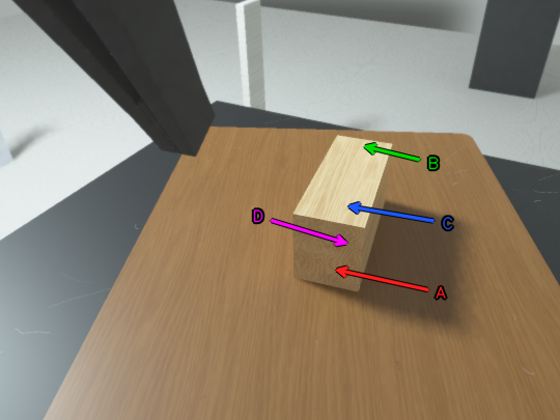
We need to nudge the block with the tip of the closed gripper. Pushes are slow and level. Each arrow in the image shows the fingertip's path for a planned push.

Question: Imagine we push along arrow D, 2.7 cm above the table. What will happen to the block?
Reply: It slides, and turns counterclockwise by about 35° (seen from above).

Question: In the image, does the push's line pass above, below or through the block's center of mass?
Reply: Below it

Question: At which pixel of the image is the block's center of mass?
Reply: (346, 205)

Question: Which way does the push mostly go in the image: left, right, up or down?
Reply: right

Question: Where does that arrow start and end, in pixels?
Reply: From (272, 220) to (345, 242)
